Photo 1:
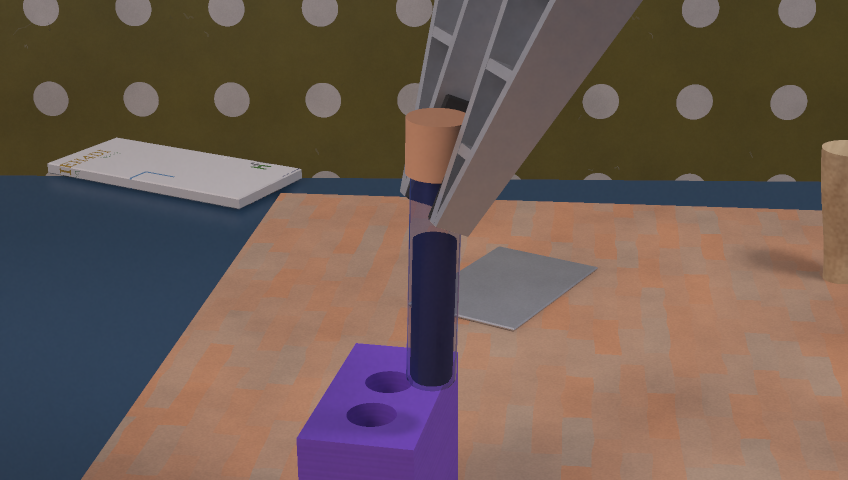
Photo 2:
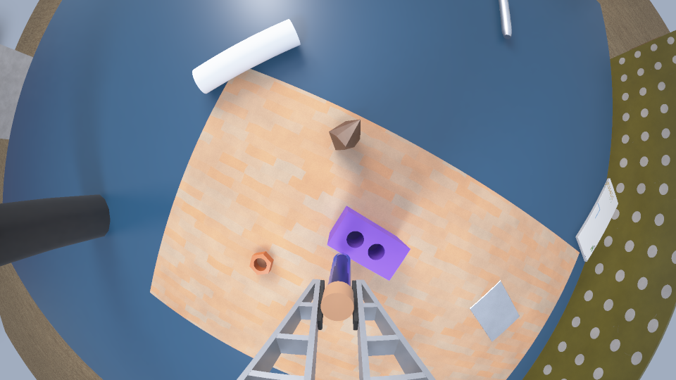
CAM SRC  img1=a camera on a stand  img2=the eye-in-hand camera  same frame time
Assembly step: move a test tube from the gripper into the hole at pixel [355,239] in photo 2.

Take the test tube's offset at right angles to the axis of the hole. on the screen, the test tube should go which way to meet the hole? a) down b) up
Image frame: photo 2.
b

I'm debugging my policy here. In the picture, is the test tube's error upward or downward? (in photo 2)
Downward

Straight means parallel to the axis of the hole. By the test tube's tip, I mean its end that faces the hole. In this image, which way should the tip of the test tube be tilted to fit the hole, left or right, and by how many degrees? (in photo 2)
Left, 2 degrees

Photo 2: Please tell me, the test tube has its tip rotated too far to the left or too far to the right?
Too far to the right.

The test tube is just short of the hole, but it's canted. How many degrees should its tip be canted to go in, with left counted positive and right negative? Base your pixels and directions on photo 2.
+2°

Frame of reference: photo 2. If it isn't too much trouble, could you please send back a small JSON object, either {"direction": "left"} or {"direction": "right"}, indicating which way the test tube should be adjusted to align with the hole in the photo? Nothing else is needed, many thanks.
{"direction": "right"}

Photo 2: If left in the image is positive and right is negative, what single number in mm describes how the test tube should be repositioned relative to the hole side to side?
-9.8 mm
